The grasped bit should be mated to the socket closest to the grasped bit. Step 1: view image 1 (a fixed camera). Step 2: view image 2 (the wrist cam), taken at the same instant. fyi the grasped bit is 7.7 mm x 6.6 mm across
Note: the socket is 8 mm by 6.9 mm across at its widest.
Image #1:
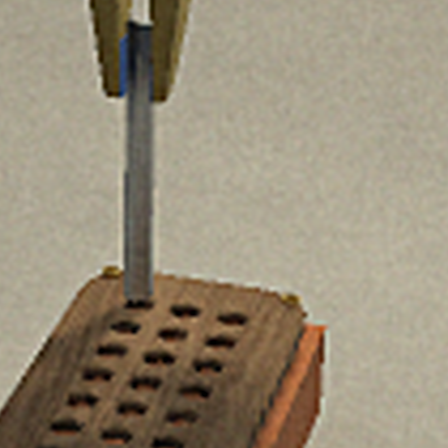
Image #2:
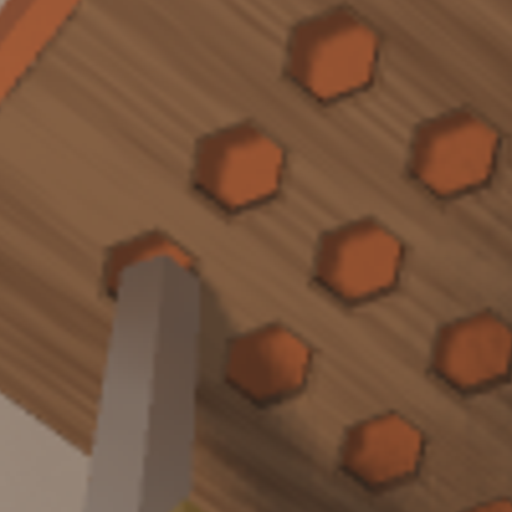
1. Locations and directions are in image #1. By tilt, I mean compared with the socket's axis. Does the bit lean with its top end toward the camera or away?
away
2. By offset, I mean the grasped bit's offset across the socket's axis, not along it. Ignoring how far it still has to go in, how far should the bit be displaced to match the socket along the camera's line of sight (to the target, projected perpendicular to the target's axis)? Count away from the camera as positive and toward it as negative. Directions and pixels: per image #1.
+1 mm
